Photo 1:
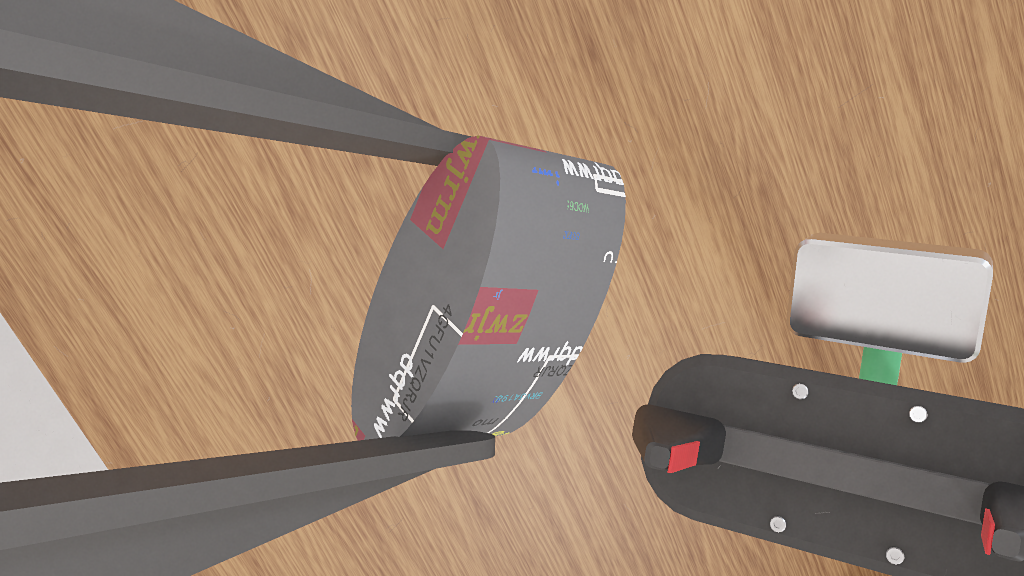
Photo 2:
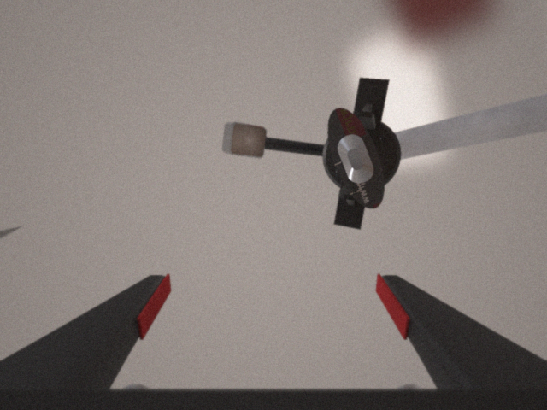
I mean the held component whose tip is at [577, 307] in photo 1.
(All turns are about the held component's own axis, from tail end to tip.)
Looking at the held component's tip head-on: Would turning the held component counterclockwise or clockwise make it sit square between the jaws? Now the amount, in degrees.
clockwise, 31°
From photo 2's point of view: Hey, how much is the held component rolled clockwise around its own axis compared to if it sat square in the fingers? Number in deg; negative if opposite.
-31
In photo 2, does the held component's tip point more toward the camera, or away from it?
toward
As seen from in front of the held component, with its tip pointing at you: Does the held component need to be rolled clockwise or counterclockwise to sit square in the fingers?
clockwise
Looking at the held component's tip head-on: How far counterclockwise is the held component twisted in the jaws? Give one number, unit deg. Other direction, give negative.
31
